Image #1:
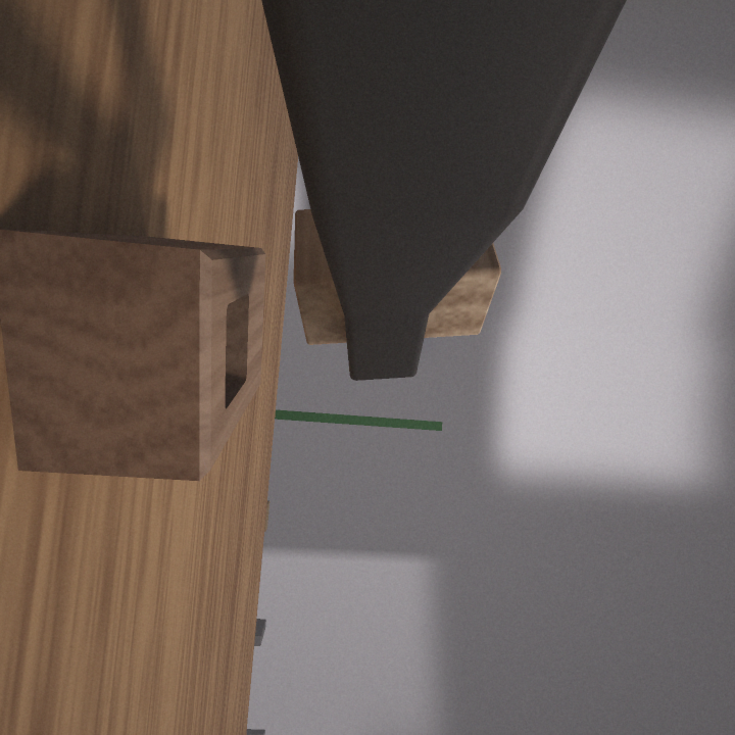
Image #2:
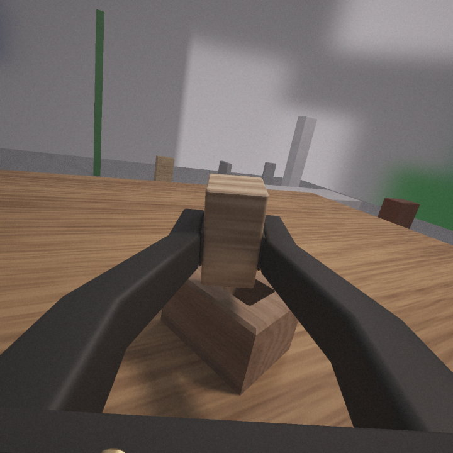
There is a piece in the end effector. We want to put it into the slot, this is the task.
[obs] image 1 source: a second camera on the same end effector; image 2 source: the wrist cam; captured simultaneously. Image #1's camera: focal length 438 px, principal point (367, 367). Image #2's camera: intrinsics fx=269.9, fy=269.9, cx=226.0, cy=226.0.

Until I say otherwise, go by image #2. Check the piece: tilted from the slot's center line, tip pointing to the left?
No
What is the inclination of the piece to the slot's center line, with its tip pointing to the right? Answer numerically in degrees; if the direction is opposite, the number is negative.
4.2
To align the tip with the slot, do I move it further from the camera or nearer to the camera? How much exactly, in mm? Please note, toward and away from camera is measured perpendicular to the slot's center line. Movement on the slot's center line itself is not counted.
14 mm further
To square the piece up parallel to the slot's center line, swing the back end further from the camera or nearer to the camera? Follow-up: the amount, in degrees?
7.9° further
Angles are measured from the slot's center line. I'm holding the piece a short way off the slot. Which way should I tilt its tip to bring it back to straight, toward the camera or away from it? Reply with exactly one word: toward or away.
toward
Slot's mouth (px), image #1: (237, 347)
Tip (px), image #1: (301, 279)
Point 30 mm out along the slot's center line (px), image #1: (366, 358)
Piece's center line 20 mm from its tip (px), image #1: (389, 274)
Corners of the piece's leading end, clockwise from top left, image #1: (295, 210), (307, 277), (307, 344), (293, 282)
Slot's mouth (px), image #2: (245, 286)
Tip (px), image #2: (227, 271)
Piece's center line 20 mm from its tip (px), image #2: (231, 231)
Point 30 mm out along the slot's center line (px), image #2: (258, 232)
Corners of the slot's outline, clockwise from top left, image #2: (214, 282), (242, 271), (276, 291), (249, 306)
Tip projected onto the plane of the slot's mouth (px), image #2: (222, 297)
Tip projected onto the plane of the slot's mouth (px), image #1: (240, 273)
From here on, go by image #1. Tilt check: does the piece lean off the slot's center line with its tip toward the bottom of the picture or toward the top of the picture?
Down
